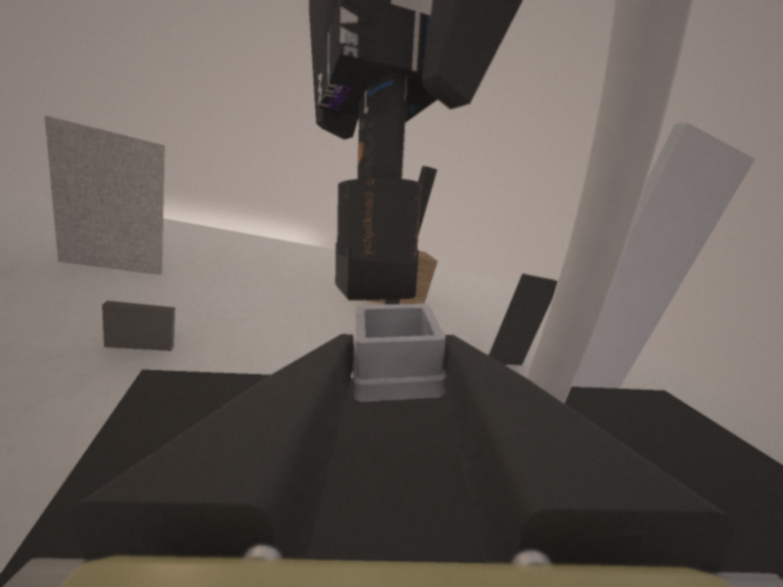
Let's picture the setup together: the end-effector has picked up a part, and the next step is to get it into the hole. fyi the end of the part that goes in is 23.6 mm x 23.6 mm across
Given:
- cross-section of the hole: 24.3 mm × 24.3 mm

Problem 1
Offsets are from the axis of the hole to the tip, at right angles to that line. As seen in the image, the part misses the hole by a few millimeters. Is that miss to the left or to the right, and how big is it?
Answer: To the left, 8.9 mm

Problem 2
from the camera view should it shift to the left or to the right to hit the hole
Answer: to the right

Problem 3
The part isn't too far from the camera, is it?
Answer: No, it isn't.

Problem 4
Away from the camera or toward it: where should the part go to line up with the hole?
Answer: Away from it

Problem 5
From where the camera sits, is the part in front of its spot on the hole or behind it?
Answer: in front

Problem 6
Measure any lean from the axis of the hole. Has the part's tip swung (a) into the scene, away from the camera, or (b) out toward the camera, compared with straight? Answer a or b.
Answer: b

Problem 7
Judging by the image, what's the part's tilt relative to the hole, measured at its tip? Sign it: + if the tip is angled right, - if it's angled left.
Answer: -3°
